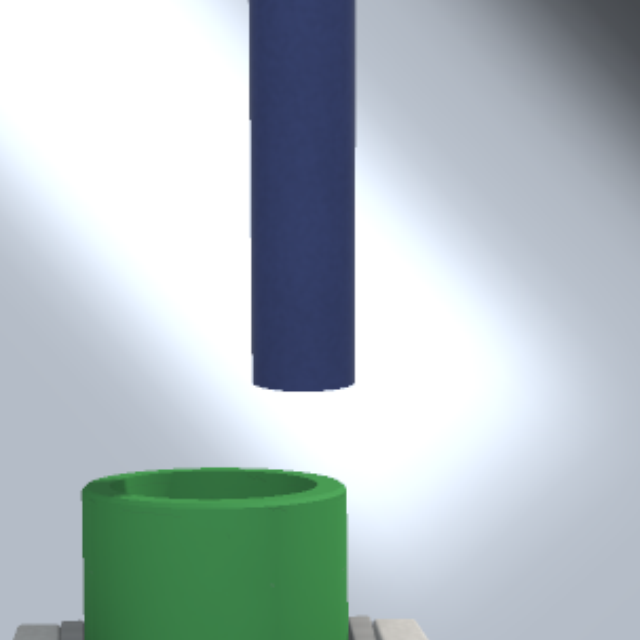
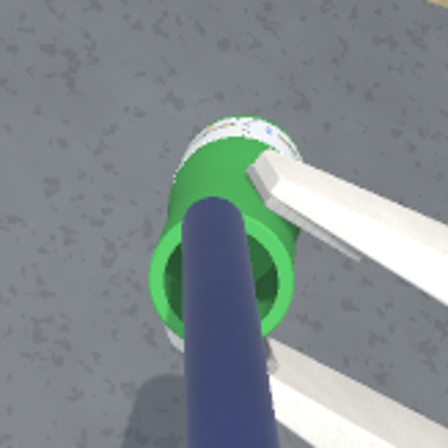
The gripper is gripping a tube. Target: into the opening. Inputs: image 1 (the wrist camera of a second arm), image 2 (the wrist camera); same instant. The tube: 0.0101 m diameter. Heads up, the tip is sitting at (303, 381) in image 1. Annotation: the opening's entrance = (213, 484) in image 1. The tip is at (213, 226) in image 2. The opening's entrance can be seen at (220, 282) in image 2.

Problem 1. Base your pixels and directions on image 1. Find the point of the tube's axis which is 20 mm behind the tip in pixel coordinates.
(302, 180)
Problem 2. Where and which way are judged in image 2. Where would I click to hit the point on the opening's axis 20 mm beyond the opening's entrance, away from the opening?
(213, 319)
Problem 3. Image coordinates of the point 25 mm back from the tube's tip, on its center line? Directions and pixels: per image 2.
(218, 281)
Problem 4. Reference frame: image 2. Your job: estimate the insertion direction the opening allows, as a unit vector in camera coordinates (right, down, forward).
[0.03, -0.31, 0.95]
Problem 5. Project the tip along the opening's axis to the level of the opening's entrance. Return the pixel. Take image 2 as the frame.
(216, 213)
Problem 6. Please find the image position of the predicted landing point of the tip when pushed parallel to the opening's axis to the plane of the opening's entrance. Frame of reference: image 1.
(304, 472)
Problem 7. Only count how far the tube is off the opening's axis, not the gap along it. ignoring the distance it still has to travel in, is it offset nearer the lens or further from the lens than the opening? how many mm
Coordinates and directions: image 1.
further from the lens, 8.3 mm
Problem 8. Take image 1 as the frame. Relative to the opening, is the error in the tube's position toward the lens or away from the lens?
Away from the lens
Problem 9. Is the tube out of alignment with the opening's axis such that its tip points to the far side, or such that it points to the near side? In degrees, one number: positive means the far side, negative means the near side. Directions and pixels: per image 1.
7
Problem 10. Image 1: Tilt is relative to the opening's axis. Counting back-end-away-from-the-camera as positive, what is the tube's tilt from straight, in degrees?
-7 degrees
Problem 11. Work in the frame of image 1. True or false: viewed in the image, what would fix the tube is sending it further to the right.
False
